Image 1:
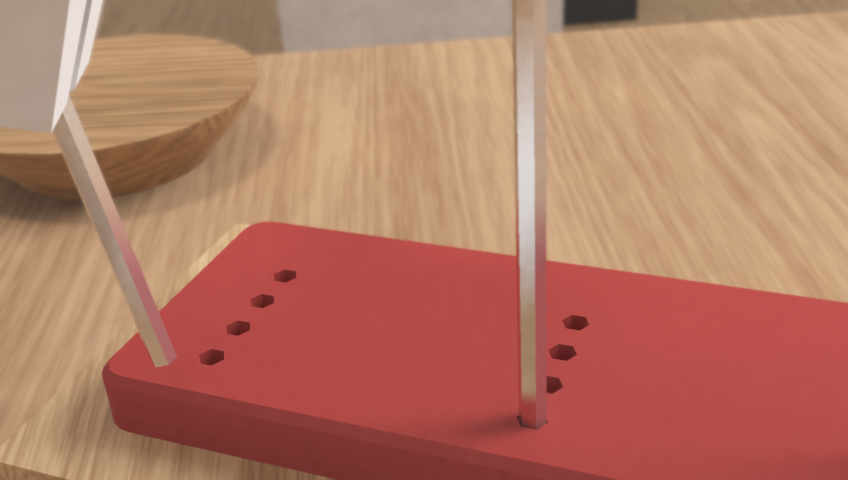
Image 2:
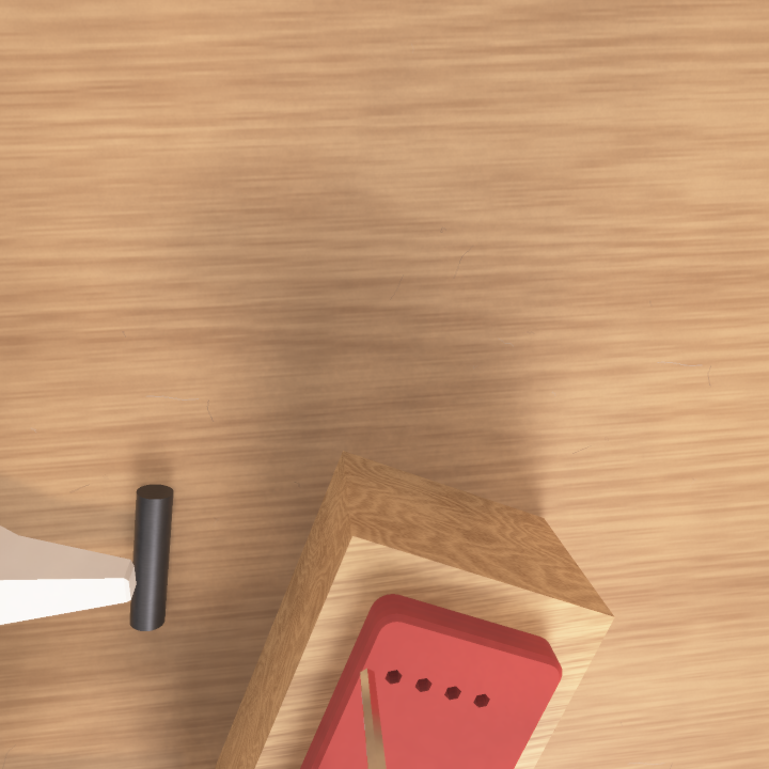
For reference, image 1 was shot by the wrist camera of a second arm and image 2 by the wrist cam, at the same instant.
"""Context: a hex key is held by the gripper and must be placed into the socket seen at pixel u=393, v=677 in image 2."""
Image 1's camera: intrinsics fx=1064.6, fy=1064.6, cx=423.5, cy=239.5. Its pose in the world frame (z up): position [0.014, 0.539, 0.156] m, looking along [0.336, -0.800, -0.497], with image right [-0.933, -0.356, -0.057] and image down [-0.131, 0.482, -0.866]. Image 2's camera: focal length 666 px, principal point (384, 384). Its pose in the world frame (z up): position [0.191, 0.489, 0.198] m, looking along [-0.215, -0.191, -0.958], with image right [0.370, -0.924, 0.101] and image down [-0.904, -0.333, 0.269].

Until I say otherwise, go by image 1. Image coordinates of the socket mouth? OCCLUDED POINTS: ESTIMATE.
(211, 357)
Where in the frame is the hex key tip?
(164, 360)
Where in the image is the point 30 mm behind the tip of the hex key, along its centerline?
(86, 173)
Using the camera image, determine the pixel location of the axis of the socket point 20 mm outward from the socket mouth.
(188, 239)
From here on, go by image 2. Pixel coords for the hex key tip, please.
(367, 675)
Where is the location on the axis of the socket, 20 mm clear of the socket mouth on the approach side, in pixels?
(404, 742)
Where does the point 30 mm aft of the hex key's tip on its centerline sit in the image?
(376, 765)
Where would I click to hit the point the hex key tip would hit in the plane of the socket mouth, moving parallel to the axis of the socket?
(365, 661)
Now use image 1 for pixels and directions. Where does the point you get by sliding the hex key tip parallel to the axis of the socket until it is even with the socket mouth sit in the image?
(170, 386)
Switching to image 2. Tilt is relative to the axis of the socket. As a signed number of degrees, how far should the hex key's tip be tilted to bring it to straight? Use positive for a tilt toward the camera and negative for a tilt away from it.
+9°
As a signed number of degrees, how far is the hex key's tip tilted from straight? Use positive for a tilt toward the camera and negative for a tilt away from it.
-9°
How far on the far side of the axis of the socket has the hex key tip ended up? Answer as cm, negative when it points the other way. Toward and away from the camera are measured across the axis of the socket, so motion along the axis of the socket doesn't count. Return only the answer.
-0.6
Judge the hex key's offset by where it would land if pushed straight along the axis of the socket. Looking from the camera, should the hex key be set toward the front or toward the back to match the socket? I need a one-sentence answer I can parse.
It should be set toward the back.
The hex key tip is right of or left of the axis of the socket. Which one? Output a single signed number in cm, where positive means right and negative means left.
-0.6
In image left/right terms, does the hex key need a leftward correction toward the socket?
No
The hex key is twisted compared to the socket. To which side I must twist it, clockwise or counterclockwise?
Clockwise
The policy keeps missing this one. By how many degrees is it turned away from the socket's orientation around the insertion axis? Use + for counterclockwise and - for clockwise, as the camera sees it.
22°
